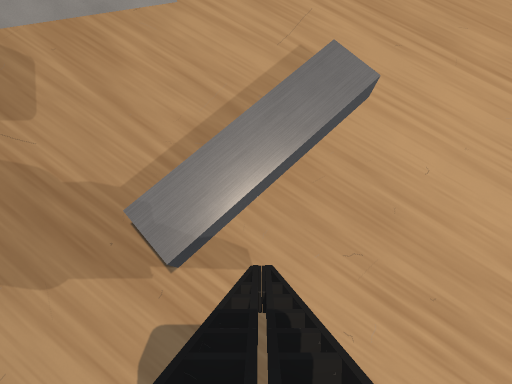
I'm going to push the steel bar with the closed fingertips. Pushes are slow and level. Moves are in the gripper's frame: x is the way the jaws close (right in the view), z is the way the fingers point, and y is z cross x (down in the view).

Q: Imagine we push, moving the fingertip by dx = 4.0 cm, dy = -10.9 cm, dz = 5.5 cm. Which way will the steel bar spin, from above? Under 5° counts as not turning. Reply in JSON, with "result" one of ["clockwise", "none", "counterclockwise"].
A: {"result": "counterclockwise"}
